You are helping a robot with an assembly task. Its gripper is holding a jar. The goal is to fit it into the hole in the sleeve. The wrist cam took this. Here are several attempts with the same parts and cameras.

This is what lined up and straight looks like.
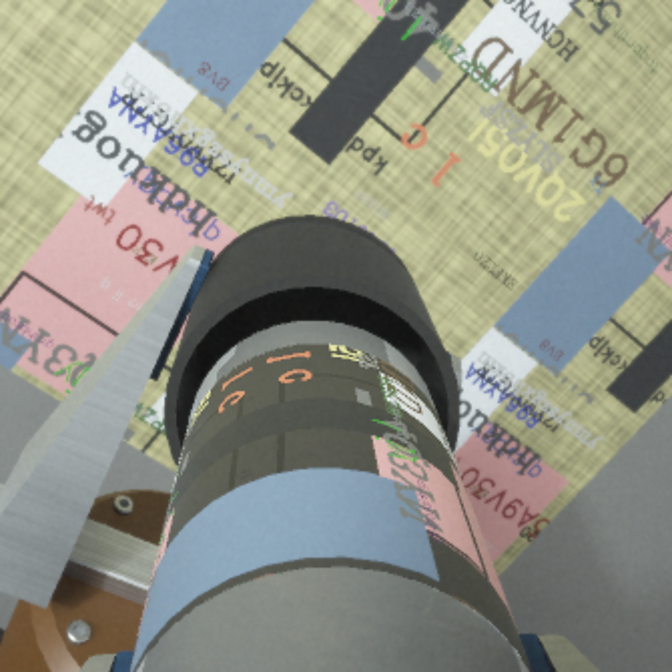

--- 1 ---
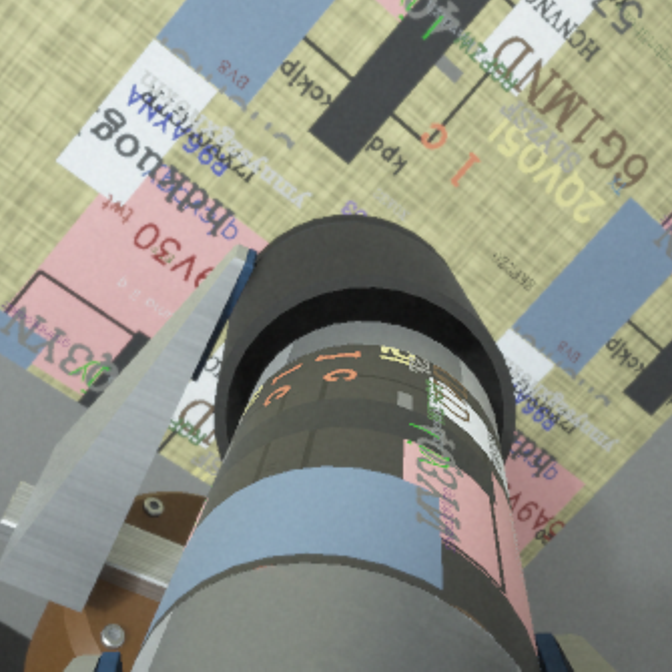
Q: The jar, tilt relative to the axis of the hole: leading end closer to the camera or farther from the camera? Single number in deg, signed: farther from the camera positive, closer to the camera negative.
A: 2
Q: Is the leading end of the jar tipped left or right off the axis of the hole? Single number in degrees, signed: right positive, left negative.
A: 9

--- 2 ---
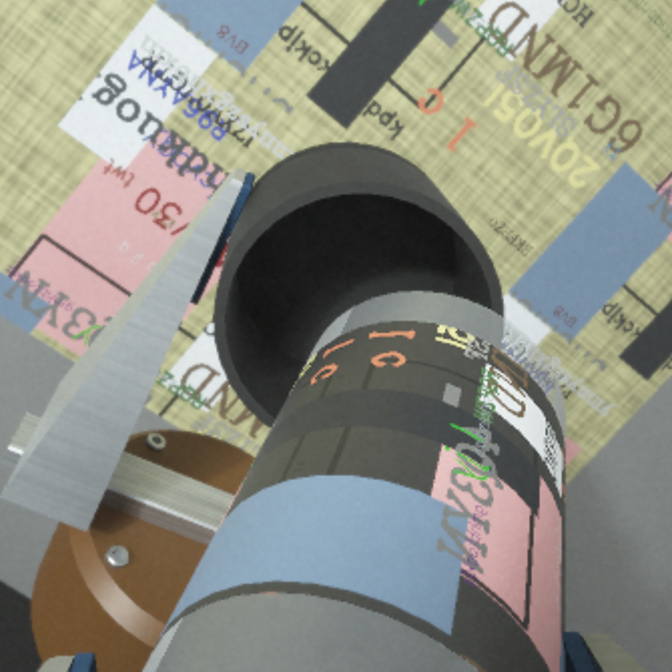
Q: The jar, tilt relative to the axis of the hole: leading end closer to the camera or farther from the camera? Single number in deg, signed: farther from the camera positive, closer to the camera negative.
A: -3
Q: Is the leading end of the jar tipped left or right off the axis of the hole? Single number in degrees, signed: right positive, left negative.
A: 19

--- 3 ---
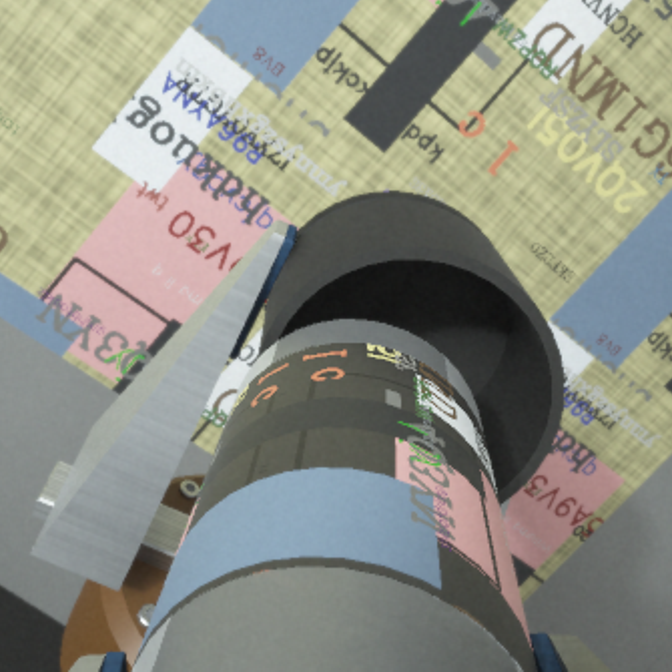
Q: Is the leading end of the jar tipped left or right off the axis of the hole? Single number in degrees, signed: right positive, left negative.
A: 4

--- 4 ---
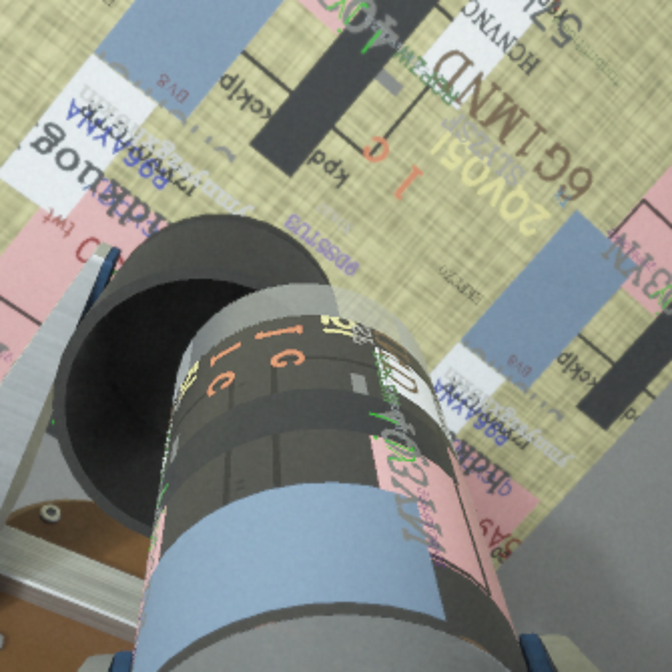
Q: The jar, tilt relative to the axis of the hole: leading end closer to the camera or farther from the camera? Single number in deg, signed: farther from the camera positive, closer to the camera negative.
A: -11
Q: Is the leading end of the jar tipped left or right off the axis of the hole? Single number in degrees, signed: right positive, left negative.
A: -3

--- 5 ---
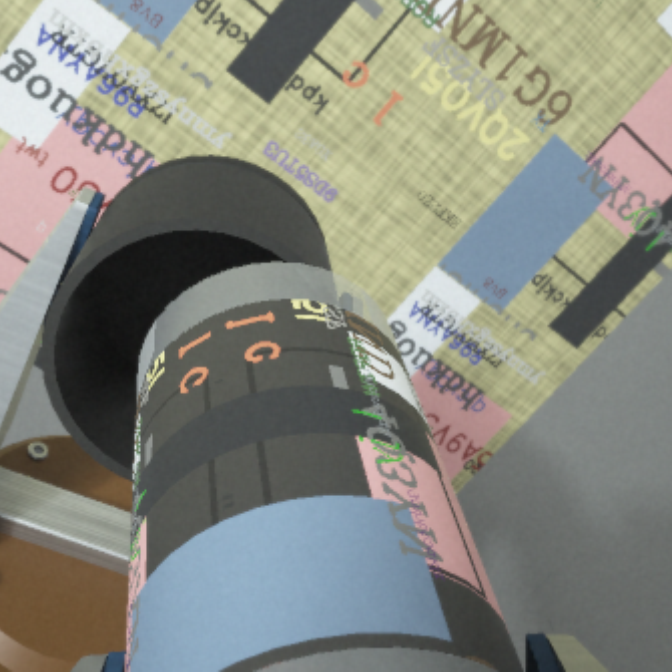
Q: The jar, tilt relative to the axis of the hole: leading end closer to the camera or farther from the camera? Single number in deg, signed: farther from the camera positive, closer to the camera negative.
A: -11
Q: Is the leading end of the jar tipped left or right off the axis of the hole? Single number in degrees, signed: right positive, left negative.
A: -6

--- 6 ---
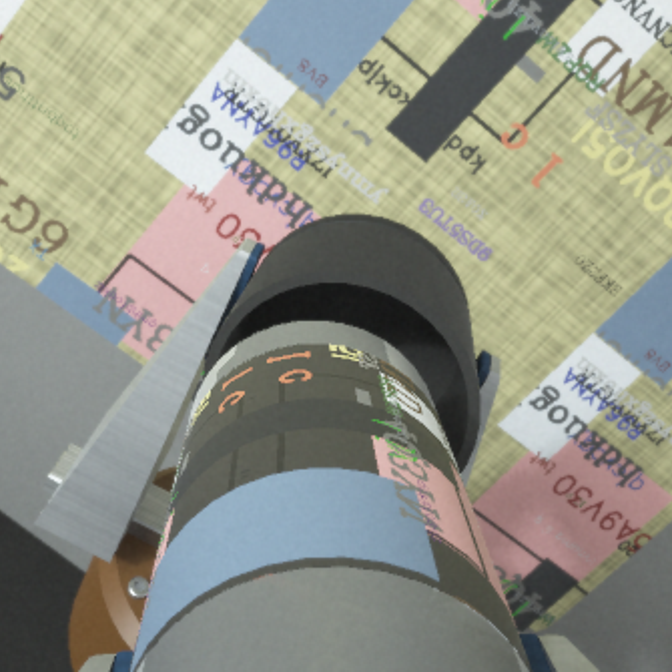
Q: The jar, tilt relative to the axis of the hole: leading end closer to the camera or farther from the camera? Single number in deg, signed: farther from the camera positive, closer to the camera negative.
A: 3
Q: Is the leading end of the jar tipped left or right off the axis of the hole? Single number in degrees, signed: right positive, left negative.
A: -9
